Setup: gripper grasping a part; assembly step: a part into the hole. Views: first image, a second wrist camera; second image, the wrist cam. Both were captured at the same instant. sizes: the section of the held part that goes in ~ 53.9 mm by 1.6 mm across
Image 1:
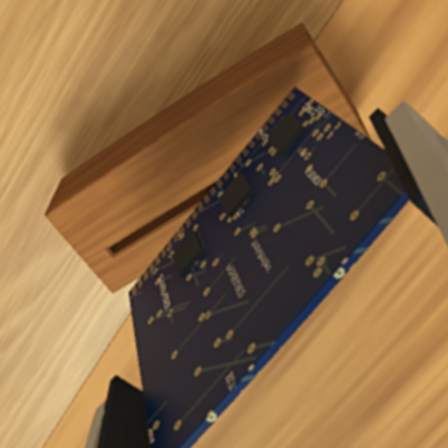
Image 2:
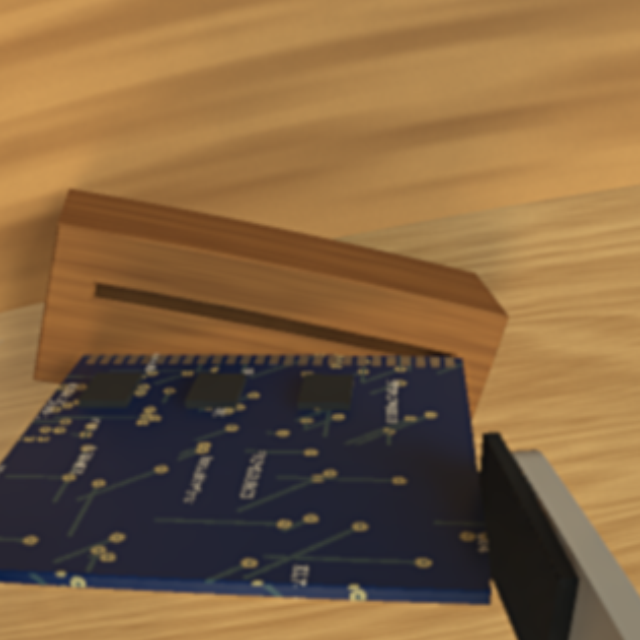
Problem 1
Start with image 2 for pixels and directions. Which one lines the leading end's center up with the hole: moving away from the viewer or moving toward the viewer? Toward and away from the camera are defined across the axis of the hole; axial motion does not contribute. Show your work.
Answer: Image 2: leading end at (269, 359), hole at (279, 326)
Image 1: leading end at (211, 193), hole at (211, 190)
Let g be the gap along the axis, d the offset away from image 2's camera, and s the offset to the right in image 2
s ≈ -2.5 mm
In image 2 it looks 4.1 mm out along the axis: 0.4 g + 0.92 d + 0.02 s = 4.1
In image 1 it looks 0.7 mm out along the axis: 0.43 g - 0.41 d + 0.81 s = 0.7
Solving: g = 7.5 mm, d = 1.2 mm
So: Toward

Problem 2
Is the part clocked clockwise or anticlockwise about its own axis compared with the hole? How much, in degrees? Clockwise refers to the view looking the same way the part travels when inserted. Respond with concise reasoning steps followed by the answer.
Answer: Across its leading end, its midline runs from (89, 359) to (457, 362)
Matched to the hole, that would run from (90, 311) to (448, 411)
So it's rolled about 16° anticlockwise
So: Anticlockwise, 16 degrees

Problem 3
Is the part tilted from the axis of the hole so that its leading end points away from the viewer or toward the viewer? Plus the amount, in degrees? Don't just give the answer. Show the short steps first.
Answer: Leading end at (269, 359)
50 mm back along its center line: (208, 543)
If it were straight, that would be at (314, 570)
The difference has a component of 42.9 px toward the viewer
At about 8.35 px/mm, that's 42.9 / 8.35 = 5.1 mm
Its back end leans asin(5.1 / 50) = 6° that way, so its leading end points away from the viewer
So: Away, 6 degrees

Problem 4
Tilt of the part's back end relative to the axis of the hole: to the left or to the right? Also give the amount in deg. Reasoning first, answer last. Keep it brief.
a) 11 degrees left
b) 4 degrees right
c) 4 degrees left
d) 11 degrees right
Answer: Leading end at (269, 359)
50 mm back along its center line: (208, 543)
If it were straight, that would be at (314, 570)
The difference has a component of 96.4 px to the left
At about 10.19 px/mm, that's 96.4 / 10.19 = 9.5 mm
Its back end leans asin(9.5 / 50) = 11° that way, so its leading end points to the right
So: a

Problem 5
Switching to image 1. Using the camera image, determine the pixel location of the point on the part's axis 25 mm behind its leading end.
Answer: (235, 241)

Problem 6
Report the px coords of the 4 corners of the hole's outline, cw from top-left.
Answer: (109, 248), (318, 120), (323, 128), (114, 254)

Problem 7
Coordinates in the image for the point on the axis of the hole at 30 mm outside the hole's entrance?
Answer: (208, 263)

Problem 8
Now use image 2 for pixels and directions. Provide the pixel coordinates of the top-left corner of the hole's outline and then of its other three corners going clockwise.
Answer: (98, 285), (451, 355), (447, 367), (95, 298)

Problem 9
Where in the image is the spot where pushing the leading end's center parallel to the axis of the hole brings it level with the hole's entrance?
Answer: (264, 338)

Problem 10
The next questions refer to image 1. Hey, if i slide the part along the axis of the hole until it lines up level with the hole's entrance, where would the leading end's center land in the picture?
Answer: (212, 178)

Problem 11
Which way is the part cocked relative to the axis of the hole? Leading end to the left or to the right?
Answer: Left
